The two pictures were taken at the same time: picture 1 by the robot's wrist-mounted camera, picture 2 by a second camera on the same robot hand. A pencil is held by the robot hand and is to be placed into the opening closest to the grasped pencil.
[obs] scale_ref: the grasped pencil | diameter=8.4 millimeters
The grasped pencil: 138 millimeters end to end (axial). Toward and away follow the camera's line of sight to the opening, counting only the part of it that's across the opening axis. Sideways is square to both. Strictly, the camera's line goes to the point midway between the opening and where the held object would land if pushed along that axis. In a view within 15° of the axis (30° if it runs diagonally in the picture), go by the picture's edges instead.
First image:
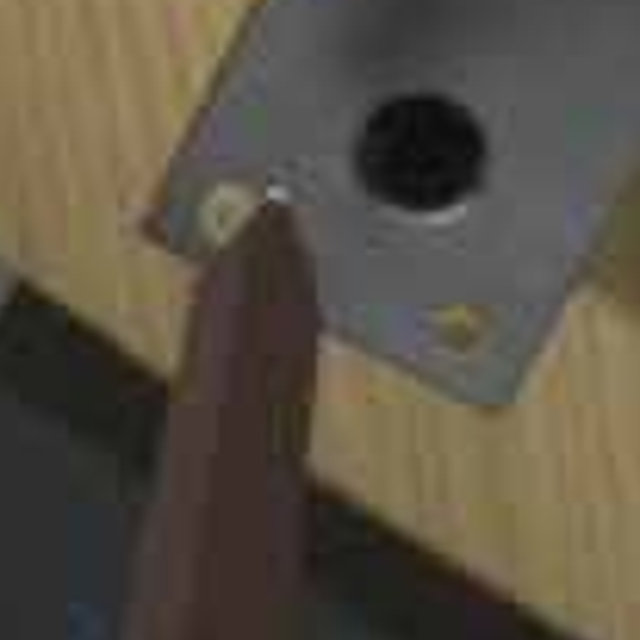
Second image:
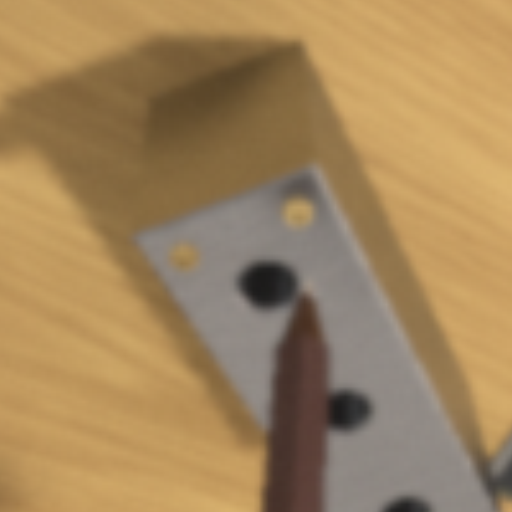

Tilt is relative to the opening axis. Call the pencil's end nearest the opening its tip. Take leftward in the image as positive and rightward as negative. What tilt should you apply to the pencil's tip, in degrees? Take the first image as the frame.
-7°
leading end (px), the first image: x=276, y=192
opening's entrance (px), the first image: x=420, y=157
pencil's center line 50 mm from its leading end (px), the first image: x=218, y=566
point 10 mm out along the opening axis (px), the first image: x=397, y=213
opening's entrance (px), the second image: x=268, y=287
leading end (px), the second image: x=307, y=280
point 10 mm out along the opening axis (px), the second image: x=269, y=325
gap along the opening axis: 8 mm
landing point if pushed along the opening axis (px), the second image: x=304, y=251
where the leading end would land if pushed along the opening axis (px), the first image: x=299, y=147

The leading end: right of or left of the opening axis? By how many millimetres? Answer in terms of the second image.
right, 6 mm

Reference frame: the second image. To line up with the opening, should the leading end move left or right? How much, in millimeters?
left, 6 mm
